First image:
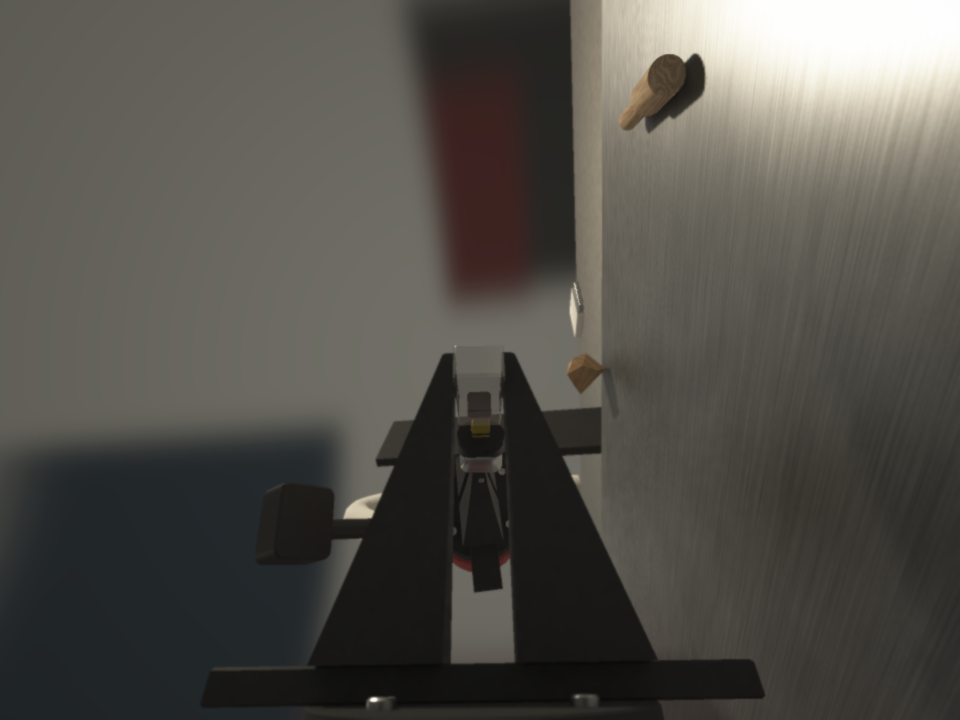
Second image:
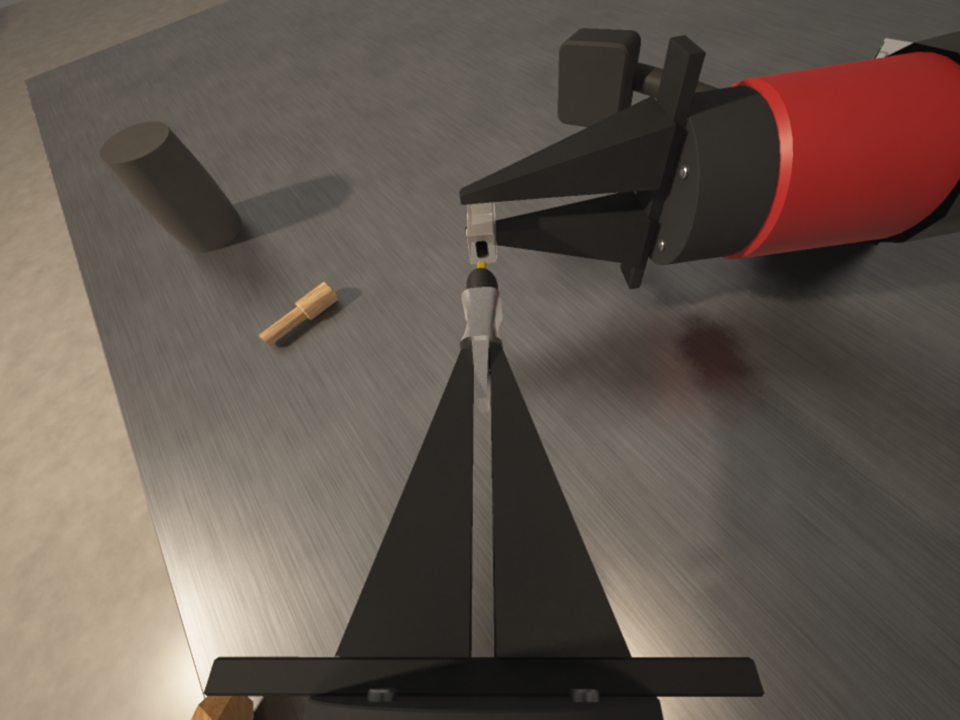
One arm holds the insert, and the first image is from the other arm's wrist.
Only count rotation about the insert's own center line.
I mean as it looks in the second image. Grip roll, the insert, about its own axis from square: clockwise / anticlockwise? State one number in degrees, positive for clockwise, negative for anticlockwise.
-6
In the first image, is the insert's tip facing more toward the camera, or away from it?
Toward
